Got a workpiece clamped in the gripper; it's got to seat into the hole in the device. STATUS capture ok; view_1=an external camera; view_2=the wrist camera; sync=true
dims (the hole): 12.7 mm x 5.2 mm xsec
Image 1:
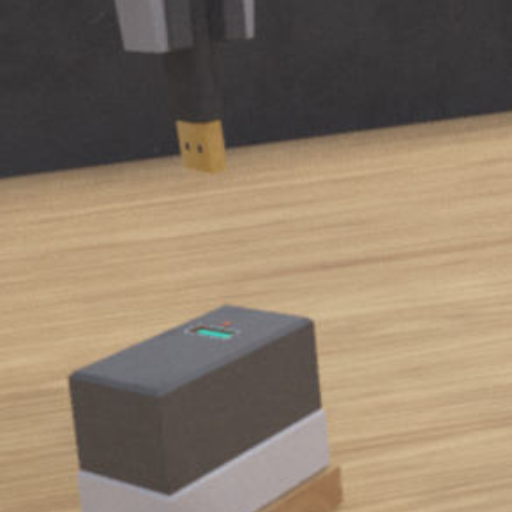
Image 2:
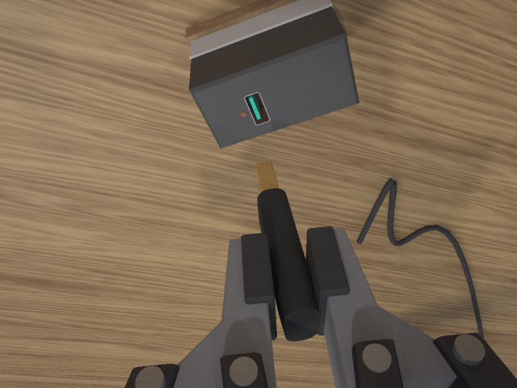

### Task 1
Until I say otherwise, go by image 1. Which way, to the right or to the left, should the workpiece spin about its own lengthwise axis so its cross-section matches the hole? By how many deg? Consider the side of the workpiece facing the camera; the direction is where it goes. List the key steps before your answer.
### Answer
Across its tip, its midline runs from x=197, y=171 to x=213, y=166
Matched to the hole, that would run from x=199, y=171 to x=211, y=166
So it's rolled about 16° to the left
So: right, 16°
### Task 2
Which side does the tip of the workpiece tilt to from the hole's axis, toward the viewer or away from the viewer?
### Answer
away
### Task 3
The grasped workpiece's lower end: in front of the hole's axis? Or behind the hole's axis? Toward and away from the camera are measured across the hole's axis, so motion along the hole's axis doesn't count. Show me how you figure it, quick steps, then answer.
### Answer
Image 1: tip at x=205, y=168, hole at x=212, y=331
Image 2: tip at x=264, y=177, hole at x=257, y=109
Let g be the gap along the axis, d the offset away from image 1's camera, and s the offset to the right in image 1
s ≈ 2.5 mm
In image 1 it looks 37.3 mm out along the axis: 0.95 g + 0.31 d = 37.3
In image 2 it looks -0.7 mm across the axis (right is positive): -0.58 d - 0.82 s = -0.7
Solving: g = 40.0 mm, d = -2.3 mm
So: in front
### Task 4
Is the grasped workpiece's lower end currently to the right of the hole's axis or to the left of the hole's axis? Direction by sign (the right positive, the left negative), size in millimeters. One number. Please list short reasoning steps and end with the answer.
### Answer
Tip at x=205, y=168, hole at x=212, y=331
Gap along the axis ≈ 40.0 mm
Pushed straight in, it lands at x=222, y=333
Its miss has a component of 10.6 px to the right
Scale that way ≈ 4.23 px/mm
Offset = 10.6 / 4.23 = 2.5 mm
So: 2.5
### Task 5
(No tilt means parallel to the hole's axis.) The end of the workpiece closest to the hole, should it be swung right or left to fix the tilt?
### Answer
It should be swung left.
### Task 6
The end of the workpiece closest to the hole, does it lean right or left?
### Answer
It leans right.
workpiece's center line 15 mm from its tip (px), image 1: x=195, y=105
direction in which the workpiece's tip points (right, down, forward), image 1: [0.15, 0.96, 0.24]
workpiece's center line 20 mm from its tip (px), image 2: x=277, y=229
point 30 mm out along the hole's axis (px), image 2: x=265, y=163
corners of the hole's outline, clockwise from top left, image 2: x=244, y=97, x=258, y=92, x=269, y=120, x=256, y=125
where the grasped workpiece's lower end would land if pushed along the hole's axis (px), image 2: x=254, y=101
